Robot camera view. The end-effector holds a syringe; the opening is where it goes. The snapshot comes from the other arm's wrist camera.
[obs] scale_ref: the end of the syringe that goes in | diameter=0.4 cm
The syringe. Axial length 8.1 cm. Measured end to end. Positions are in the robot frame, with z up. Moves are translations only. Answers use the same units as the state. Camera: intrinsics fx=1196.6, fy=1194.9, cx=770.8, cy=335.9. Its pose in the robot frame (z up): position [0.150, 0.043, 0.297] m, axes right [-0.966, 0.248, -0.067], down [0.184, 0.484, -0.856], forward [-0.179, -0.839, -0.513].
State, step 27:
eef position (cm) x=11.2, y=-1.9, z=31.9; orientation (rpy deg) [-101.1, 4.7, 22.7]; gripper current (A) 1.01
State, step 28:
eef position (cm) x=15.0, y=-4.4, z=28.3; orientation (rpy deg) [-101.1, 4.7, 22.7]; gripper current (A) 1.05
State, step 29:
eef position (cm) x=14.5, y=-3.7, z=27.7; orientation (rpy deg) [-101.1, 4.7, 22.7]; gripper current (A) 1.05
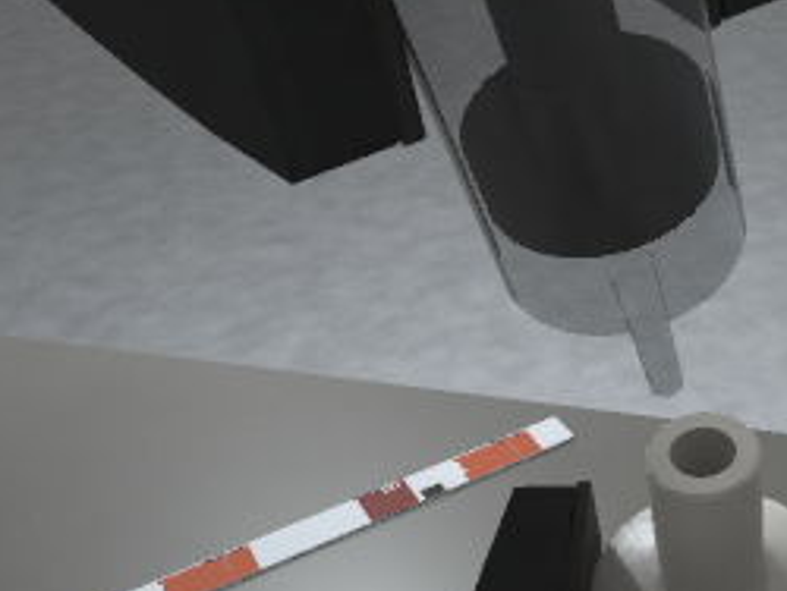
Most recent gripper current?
1.05 A
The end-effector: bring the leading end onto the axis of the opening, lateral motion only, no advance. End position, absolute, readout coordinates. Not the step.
x=14.2, y=-3.8, z=27.7
